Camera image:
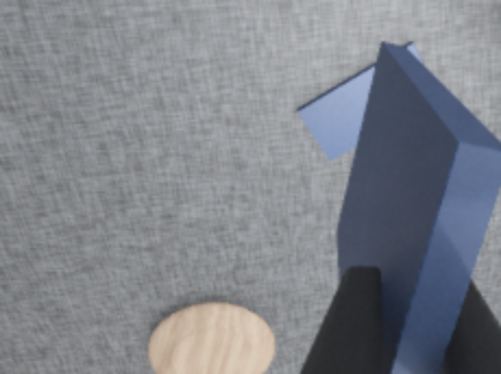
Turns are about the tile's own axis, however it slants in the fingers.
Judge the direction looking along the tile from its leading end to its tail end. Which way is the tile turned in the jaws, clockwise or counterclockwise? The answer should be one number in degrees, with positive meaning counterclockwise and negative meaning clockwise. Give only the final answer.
11.4
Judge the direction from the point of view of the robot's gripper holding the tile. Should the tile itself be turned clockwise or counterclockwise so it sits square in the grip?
counterclockwise
